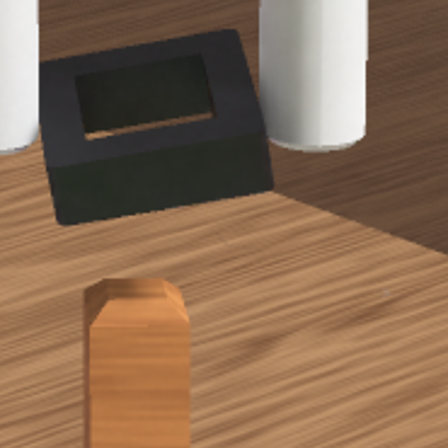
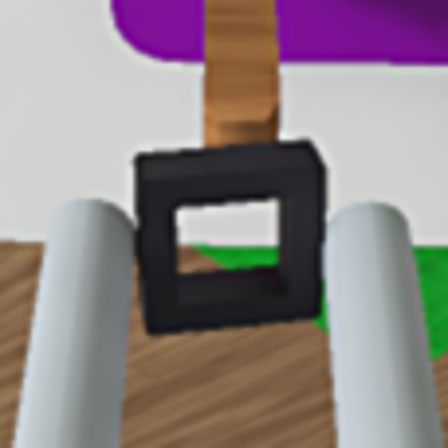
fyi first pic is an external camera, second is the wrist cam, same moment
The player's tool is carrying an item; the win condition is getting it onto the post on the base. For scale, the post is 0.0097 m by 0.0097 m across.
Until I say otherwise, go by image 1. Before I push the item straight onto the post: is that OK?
Not yet. Swing the item's rear end 9° right and 12° to the far side, pivoting on its leading end. Shift the item 1.9 mm left and 2.8 mm to the near side. Then push it straight on.

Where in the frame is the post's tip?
(135, 288)

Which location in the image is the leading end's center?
(154, 155)

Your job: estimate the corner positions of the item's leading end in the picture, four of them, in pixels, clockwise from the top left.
(41, 121), (246, 85), (276, 192), (57, 229)

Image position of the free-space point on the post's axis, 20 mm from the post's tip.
(135, 94)

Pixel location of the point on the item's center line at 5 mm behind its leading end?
(147, 112)

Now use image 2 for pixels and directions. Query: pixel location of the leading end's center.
(224, 223)

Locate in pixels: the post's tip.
(241, 138)

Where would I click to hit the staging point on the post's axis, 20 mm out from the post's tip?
(243, 248)

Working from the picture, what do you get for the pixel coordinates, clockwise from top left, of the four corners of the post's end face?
(218, 120), (265, 120), (263, 156), (218, 156)

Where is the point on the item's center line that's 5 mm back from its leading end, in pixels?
(231, 245)

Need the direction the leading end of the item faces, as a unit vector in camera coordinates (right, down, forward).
[-0.14, -0.37, 0.92]

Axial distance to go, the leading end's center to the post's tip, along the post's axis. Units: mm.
12.9 mm

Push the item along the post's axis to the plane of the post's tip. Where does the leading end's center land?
(224, 154)

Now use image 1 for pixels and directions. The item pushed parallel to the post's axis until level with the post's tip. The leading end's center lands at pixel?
(154, 278)
